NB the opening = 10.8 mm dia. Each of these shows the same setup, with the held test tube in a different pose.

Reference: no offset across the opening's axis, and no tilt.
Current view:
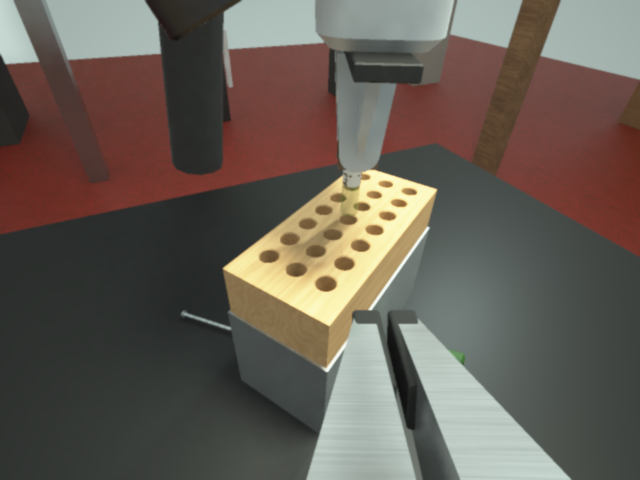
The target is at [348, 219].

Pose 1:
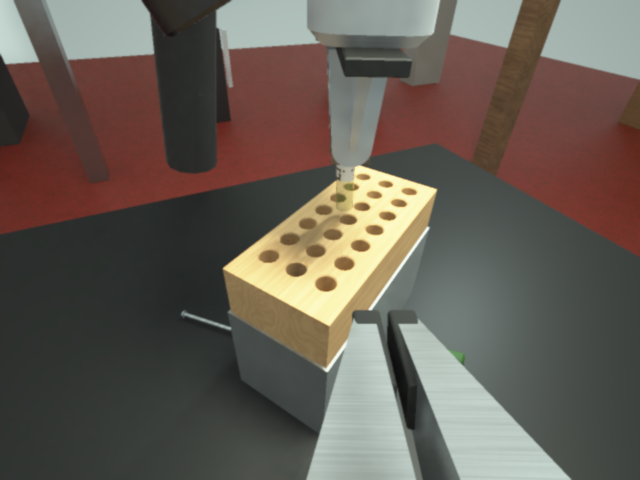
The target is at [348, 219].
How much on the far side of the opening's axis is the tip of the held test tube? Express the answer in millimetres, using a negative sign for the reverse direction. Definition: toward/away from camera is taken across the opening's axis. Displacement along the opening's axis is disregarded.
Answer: 4.0
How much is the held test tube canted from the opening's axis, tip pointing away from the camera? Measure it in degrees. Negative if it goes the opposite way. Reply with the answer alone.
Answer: -2
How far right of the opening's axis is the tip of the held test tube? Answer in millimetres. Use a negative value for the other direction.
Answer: -3.0
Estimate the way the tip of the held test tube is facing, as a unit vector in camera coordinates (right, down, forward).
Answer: [0.01, 0.80, 0.60]
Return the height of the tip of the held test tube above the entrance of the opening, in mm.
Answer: 5.5

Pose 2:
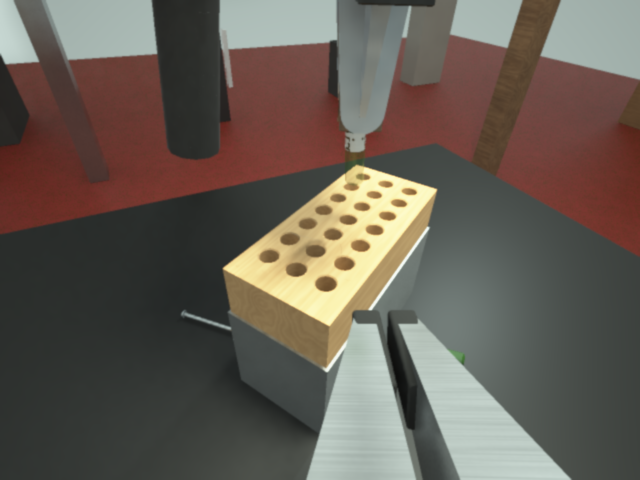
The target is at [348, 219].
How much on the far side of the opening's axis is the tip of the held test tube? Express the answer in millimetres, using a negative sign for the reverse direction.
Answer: -0.7
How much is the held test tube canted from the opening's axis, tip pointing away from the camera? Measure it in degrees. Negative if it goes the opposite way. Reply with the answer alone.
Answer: 1
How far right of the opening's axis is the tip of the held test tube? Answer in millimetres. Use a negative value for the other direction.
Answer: 1.3
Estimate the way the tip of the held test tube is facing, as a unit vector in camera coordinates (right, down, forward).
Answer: [0.03, 0.78, 0.63]
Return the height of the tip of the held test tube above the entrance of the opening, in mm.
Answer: 26.7

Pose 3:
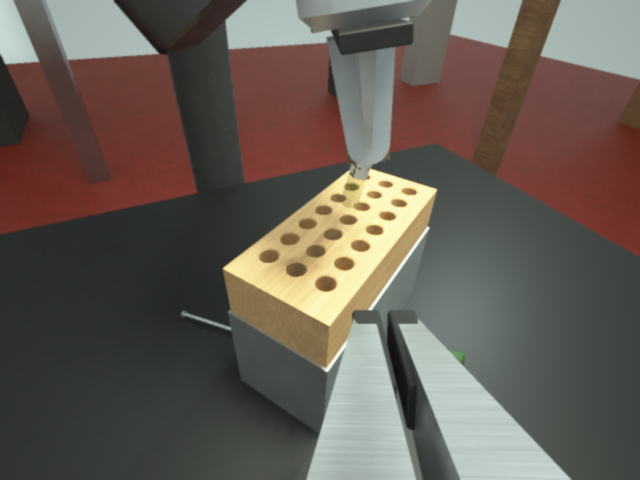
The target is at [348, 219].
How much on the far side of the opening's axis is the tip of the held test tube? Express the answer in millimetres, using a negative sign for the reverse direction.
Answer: -2.8
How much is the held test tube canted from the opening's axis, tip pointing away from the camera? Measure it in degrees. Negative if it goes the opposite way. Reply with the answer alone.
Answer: 3
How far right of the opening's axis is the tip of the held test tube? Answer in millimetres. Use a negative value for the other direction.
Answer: -0.5
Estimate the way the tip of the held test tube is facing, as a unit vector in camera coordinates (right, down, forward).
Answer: [-0.21, 0.72, 0.67]
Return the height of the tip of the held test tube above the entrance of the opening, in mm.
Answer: 13.0

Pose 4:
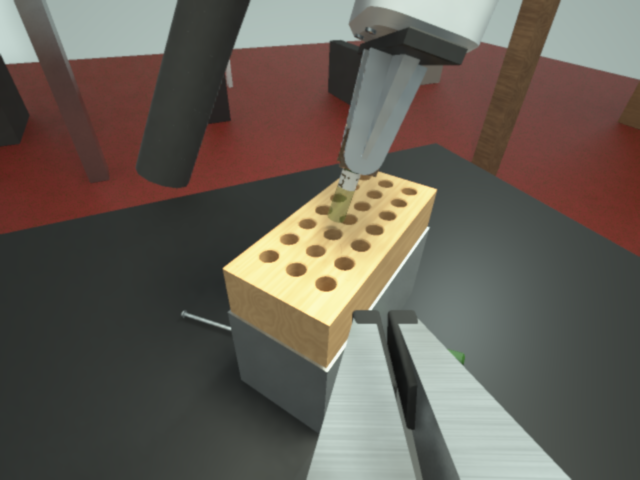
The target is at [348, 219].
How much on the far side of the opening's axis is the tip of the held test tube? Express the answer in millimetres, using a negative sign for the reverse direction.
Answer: -8.6
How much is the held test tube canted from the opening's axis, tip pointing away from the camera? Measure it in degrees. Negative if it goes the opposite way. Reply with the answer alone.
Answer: -15
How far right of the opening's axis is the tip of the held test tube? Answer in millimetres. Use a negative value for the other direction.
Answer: -7.6
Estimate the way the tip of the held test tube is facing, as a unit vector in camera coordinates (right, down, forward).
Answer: [-0.29, 0.87, 0.41]
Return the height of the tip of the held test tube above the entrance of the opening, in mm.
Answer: 5.3

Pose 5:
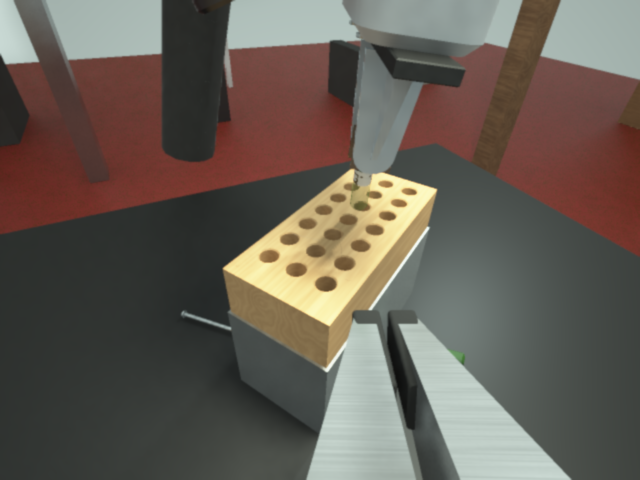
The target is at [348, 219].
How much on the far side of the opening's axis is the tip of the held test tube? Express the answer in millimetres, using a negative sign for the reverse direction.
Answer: 5.1
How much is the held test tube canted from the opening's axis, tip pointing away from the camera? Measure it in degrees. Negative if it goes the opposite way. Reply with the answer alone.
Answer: 13
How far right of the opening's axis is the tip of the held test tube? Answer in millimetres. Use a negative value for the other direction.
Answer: 5.3
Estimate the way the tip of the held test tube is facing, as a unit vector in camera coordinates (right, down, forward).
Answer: [-0.02, 0.62, 0.79]
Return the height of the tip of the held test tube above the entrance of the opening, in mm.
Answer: 7.7

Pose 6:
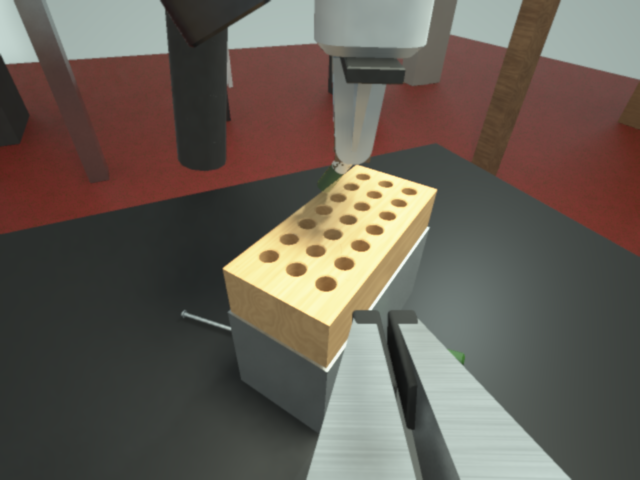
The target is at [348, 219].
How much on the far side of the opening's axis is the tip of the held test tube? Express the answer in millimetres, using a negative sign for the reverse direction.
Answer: 29.6
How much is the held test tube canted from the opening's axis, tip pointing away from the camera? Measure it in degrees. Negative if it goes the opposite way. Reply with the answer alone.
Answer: 14
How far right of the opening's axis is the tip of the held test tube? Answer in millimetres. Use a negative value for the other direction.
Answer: -17.0
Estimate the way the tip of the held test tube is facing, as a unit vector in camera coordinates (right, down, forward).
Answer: [-0.48, 0.51, 0.71]
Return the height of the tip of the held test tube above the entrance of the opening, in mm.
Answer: 4.3

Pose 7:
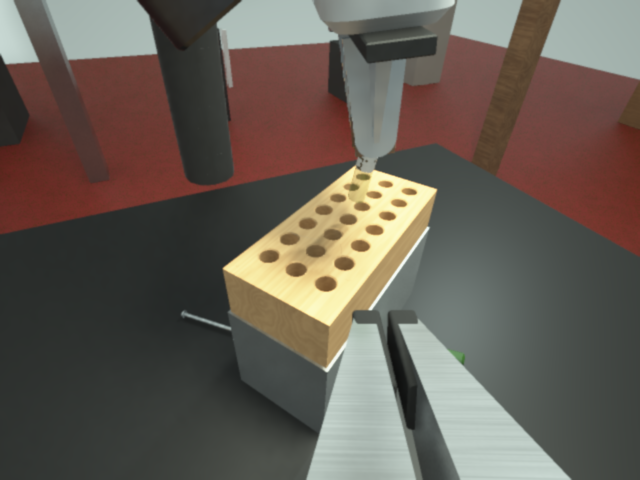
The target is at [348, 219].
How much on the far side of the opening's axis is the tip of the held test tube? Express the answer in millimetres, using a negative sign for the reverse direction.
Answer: 2.7
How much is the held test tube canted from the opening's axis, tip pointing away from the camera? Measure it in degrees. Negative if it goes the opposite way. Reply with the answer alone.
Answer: -2
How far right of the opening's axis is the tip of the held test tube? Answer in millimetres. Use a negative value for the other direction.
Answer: 3.4
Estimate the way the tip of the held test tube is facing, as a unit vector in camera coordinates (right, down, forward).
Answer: [-0.18, 0.78, 0.60]
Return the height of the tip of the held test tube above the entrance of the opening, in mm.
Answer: 13.3
